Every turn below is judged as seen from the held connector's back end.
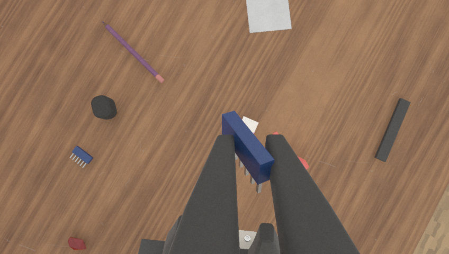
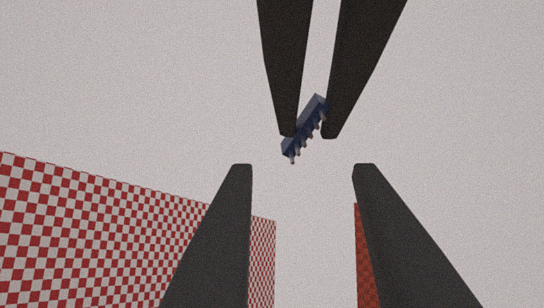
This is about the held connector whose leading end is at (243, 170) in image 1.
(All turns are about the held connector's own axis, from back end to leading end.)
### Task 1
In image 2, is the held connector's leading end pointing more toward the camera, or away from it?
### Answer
toward

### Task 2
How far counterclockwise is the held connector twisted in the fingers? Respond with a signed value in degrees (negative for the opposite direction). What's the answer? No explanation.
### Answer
26

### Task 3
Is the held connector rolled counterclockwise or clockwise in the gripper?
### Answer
counterclockwise
